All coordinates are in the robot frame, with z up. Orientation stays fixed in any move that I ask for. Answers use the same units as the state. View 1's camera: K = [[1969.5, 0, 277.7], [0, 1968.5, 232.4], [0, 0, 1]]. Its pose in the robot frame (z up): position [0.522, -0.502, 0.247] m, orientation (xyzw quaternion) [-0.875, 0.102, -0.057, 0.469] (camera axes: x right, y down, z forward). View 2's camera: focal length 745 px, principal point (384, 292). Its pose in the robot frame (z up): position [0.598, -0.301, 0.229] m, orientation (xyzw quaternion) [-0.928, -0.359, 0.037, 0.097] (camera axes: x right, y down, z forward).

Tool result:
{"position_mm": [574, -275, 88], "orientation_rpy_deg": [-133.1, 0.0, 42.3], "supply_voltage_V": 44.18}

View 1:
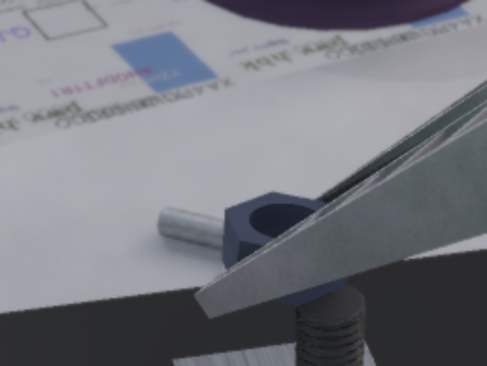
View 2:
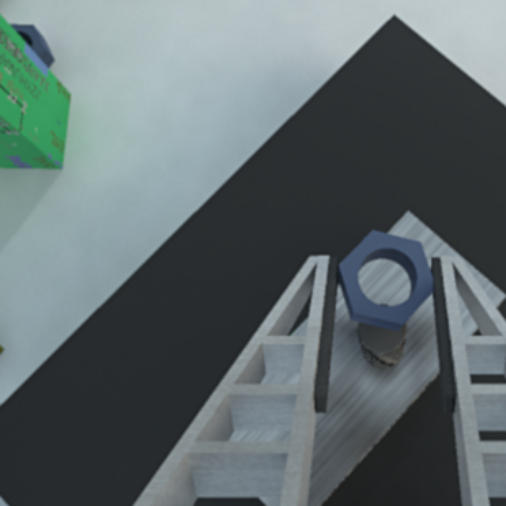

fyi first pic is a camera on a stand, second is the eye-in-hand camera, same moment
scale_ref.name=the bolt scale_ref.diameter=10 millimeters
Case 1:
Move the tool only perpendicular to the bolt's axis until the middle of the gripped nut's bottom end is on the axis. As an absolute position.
[579, -281, 88]
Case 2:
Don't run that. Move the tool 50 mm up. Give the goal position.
[574, -275, 138]
